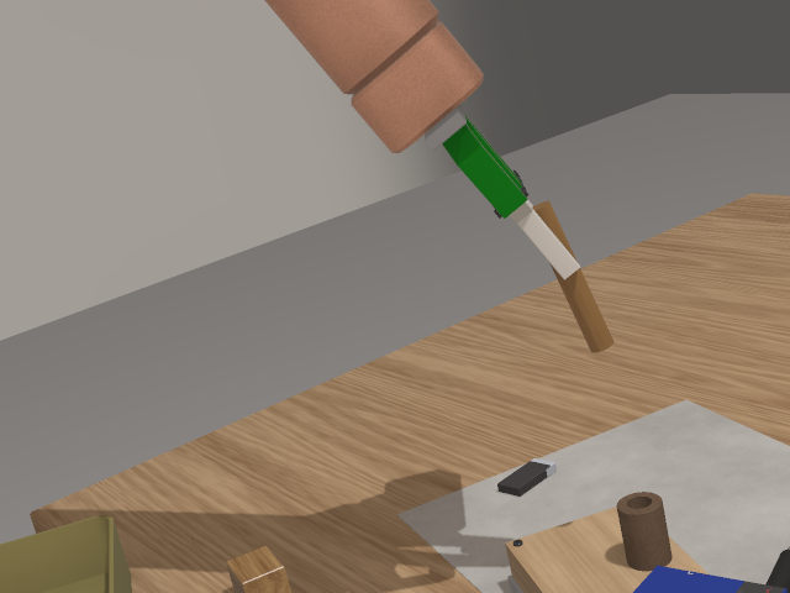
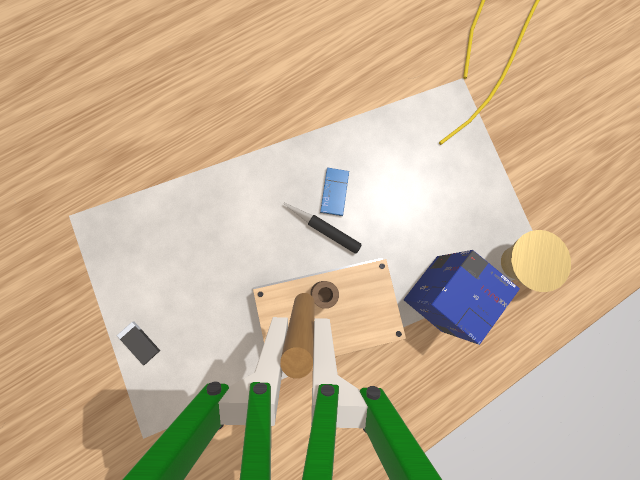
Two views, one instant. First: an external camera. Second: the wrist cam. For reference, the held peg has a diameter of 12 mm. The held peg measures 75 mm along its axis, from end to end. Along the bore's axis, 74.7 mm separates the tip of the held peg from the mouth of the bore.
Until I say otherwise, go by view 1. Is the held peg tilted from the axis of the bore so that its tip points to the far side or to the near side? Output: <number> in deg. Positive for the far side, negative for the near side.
-2
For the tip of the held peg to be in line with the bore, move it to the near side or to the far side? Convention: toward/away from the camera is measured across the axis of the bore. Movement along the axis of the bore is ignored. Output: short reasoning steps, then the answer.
Tip at [602, 346], bore at [639, 502]
Gap along the axis ≈ 74.7 mm
Pushed straight in, it lands at [628, 486]
Its miss has a component of 17.8 px to the far side
Scale that way ≈ 0.96 px/mm
Offset = 17.8 / 0.96 = 18.5 mm
Answer: Near side
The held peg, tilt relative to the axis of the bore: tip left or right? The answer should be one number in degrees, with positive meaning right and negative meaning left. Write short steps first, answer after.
Tip at [602, 346]
50 mm back along its center line: [559, 253]
If it were straight, that would be at [584, 247]
The difference has a component of 25.6 px left
At about 2.17 px/mm, that's 25.6 / 2.17 = 11.8 mm
Its tail end leans asin(11.8 / 50) = 14° that way, so its tip points right
Answer: 14
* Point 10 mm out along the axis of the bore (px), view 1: [635, 483]
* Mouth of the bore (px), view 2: [325, 294]
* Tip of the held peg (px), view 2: [304, 302]
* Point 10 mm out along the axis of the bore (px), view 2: [326, 295]
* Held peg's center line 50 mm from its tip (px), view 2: [300, 336]
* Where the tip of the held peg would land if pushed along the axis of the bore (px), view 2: [302, 297]
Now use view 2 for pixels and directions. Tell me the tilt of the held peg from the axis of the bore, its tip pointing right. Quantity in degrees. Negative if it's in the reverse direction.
3
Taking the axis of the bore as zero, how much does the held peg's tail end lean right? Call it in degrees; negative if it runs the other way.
-3
